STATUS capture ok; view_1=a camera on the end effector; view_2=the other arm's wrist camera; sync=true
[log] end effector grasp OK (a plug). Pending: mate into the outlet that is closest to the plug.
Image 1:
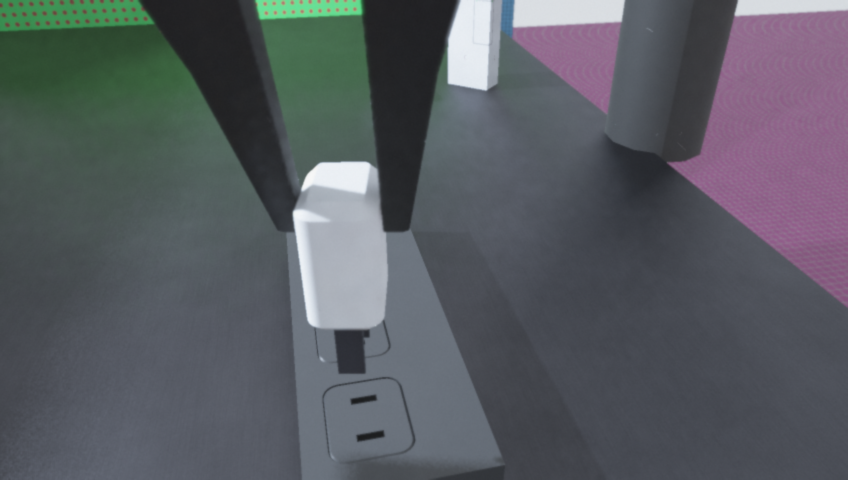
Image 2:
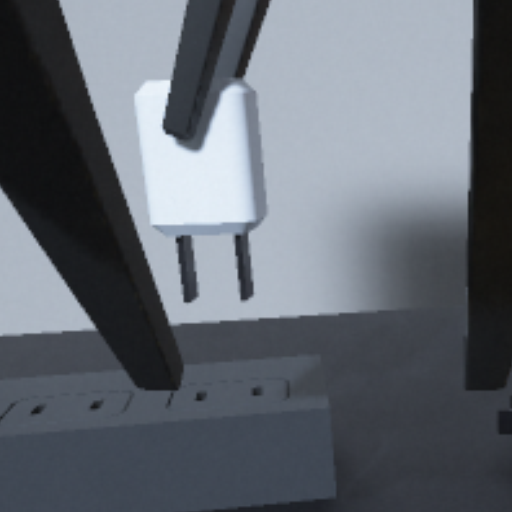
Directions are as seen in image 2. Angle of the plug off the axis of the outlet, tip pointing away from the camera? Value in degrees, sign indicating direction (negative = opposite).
0
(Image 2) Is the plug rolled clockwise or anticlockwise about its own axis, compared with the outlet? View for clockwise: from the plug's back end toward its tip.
clockwise
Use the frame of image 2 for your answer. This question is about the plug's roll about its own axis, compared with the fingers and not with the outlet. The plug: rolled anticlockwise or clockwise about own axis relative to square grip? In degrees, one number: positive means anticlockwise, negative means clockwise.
0
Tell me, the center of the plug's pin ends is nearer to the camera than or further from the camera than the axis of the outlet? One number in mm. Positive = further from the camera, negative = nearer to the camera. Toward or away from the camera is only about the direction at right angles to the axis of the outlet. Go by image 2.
-1.7
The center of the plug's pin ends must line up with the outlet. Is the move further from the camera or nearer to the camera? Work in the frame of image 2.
further
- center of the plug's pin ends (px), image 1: (355, 354)
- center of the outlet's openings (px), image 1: (367, 417)
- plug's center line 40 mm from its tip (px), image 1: (342, 209)
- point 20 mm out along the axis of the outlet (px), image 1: (362, 359)
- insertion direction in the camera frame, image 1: [0.01, 0.85, 0.52]
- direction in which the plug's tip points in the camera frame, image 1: [0.01, 0.85, 0.52]
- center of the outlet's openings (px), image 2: (229, 393)
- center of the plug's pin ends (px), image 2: (219, 299)
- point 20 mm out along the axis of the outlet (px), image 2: (220, 308)
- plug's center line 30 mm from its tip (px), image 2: (204, 161)
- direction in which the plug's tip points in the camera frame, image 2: [0.04, 0.95, 0.30]
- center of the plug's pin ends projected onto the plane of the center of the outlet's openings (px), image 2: (230, 395)
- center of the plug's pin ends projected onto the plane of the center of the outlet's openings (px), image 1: (360, 419)
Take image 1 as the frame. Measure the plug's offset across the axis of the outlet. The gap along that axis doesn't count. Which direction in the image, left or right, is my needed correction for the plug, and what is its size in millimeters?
Right, 1.7 mm
